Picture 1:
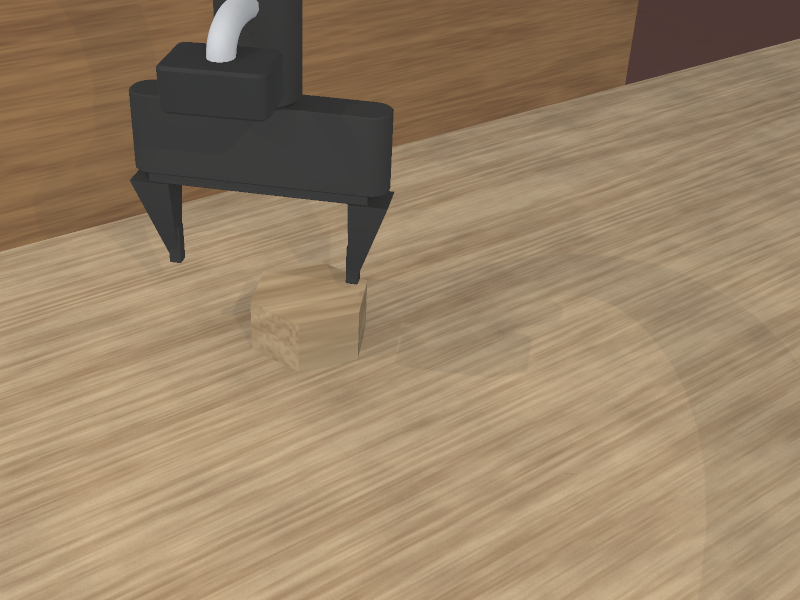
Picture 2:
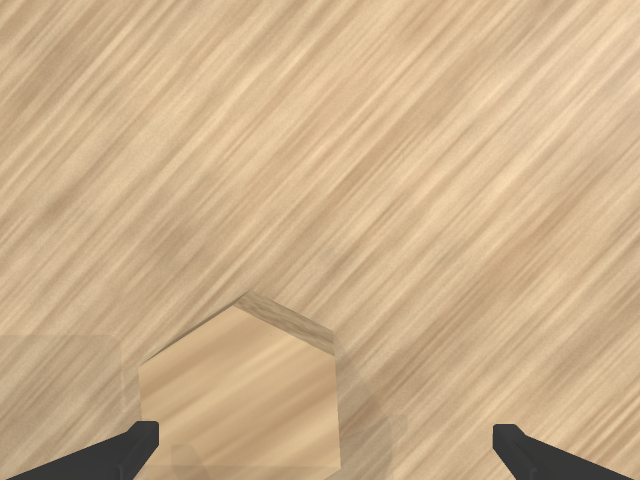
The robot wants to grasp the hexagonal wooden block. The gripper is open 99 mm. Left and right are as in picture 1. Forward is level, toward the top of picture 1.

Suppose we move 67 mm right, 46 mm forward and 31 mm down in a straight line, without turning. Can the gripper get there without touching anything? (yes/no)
yes
